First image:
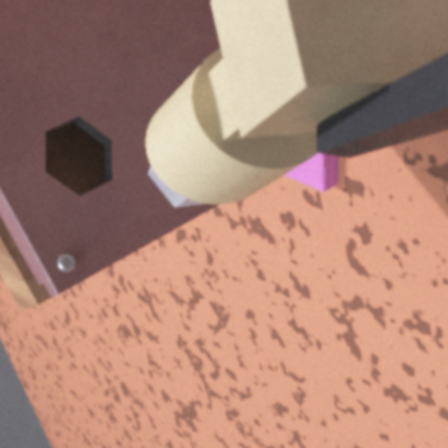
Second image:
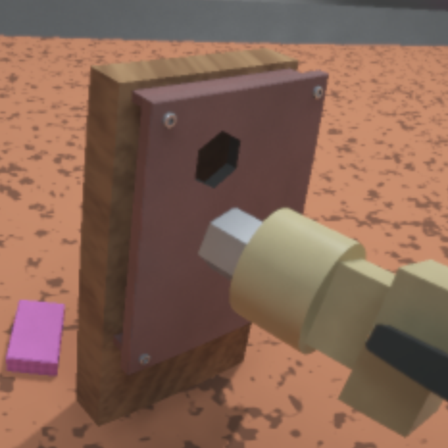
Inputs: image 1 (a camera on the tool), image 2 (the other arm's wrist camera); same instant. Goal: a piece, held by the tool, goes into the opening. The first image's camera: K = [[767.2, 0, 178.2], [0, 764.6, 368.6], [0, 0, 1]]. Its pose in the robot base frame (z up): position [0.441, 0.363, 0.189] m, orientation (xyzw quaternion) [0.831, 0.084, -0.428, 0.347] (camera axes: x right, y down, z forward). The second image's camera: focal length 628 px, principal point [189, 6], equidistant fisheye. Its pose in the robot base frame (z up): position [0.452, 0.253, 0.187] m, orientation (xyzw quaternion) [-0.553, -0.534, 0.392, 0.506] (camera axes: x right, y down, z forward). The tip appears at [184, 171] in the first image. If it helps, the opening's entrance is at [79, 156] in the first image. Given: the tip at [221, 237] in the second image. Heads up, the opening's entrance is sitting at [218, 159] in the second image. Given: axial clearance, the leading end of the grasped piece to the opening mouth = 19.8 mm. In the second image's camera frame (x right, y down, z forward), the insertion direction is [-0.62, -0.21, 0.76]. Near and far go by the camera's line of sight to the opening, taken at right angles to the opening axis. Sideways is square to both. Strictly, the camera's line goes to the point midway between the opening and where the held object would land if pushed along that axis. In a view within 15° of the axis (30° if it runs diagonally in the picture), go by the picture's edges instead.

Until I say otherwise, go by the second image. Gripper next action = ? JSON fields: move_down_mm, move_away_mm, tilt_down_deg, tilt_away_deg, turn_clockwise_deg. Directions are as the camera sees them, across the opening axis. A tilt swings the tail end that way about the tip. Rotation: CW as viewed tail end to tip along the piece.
{"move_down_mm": -17.4, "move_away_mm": 4.7, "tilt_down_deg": 3, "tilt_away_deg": -4, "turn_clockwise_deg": -19}
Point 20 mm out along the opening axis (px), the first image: [111, 130]
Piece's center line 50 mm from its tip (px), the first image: [314, 65]
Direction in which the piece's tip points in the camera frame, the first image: [-0.40, 0.10, 0.91]
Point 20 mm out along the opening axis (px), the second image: [267, 188]
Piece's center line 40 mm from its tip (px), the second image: [350, 309]
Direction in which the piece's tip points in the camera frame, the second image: [-0.69, -0.20, 0.69]
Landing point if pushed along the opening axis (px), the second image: [175, 205]
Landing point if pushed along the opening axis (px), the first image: [146, 192]

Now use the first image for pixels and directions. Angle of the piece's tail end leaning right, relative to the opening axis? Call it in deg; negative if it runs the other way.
-2.9
